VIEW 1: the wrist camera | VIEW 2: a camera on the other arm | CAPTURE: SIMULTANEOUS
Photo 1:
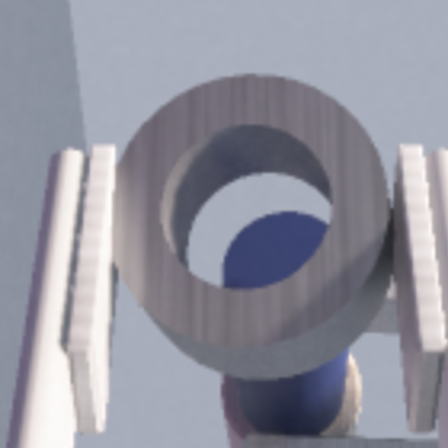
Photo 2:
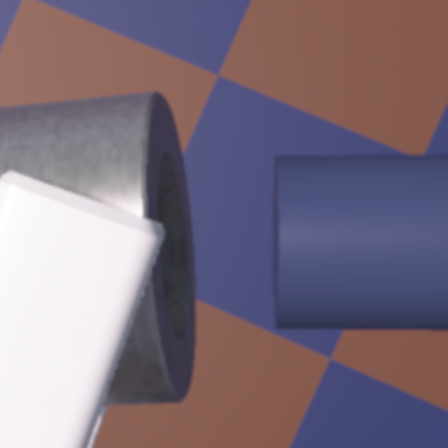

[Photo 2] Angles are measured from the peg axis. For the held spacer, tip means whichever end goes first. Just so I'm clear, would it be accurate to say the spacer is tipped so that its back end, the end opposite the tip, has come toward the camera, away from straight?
No
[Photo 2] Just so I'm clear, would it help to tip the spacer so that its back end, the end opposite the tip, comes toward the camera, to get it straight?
Yes
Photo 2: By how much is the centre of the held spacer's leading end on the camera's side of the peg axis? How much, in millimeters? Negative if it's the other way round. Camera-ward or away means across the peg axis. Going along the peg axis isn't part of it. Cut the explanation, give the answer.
-2.2
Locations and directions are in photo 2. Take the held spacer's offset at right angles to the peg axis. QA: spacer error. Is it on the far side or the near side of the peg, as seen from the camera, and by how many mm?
Far side, 2.2 mm
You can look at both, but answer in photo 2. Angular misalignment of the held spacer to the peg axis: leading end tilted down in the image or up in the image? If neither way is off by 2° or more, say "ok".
Up
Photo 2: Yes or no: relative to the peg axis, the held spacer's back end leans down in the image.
Yes
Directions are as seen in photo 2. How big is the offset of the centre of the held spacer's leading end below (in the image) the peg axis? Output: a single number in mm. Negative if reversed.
0.3
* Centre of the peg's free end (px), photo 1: (288, 273)
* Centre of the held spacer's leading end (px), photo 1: (265, 248)
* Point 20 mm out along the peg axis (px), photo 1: (286, 194)
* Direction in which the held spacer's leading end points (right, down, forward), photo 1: [0.14, 0.44, 0.89]
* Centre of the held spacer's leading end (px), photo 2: (173, 246)
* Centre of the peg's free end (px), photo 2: (275, 242)
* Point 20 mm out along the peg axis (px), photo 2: (21, 242)
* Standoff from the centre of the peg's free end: 7.9 mm
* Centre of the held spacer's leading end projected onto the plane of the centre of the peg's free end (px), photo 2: (274, 246)
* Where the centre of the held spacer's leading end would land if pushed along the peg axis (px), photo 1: (267, 277)
